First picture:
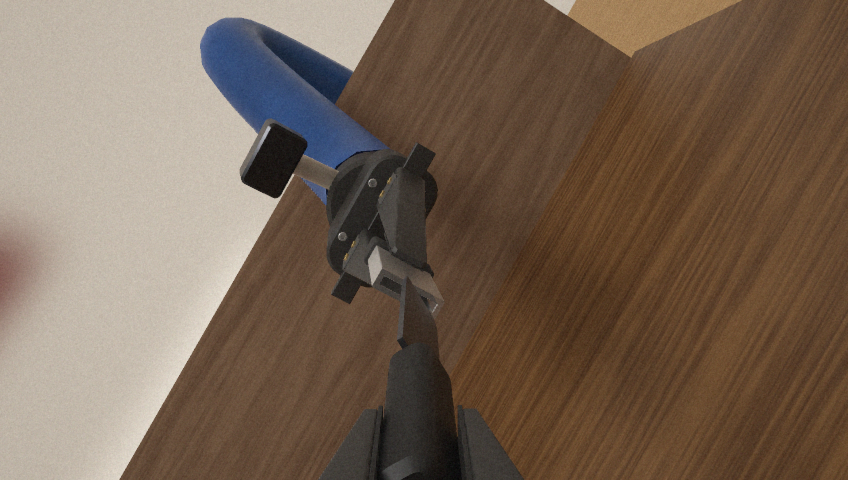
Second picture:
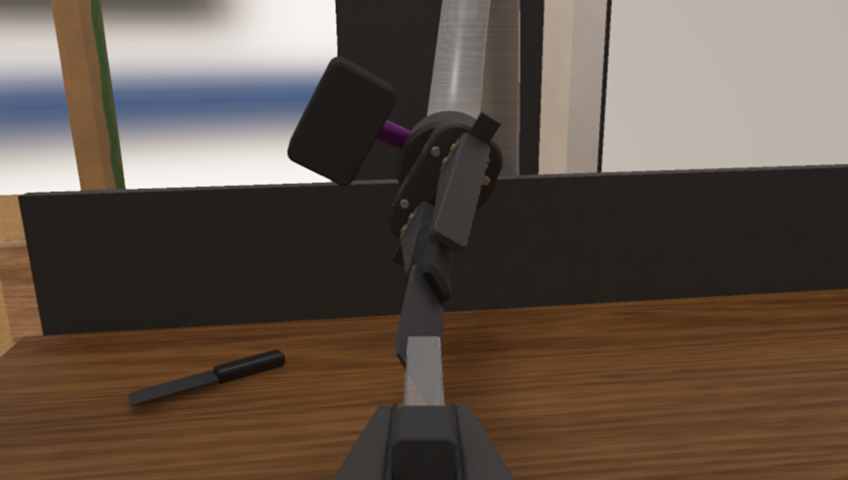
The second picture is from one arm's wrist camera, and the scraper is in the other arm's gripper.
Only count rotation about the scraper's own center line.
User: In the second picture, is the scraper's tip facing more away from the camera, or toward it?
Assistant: Toward

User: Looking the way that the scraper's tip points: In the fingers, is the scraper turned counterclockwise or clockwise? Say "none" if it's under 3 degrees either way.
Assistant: Counterclockwise

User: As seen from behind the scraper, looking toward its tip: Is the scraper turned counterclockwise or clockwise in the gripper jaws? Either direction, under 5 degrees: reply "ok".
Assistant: Counterclockwise

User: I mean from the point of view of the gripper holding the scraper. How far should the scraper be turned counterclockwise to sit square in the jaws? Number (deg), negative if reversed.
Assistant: -30

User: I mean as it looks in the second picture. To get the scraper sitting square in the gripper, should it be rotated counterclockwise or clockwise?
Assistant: Counterclockwise
